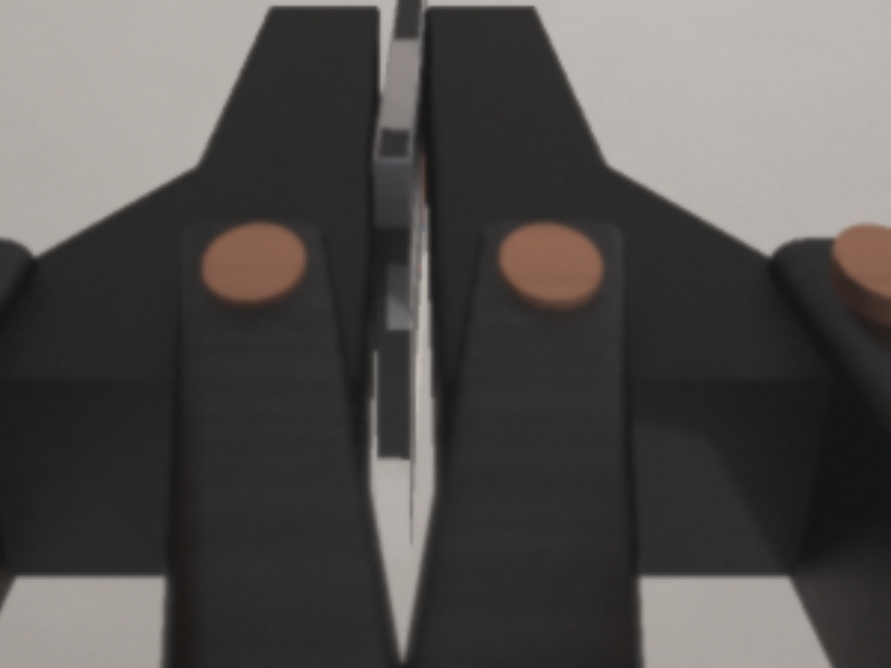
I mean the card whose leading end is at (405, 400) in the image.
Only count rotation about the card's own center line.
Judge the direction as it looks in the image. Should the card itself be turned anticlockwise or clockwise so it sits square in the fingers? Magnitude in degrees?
Anticlockwise, 4 deg

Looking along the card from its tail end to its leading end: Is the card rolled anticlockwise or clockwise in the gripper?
Clockwise
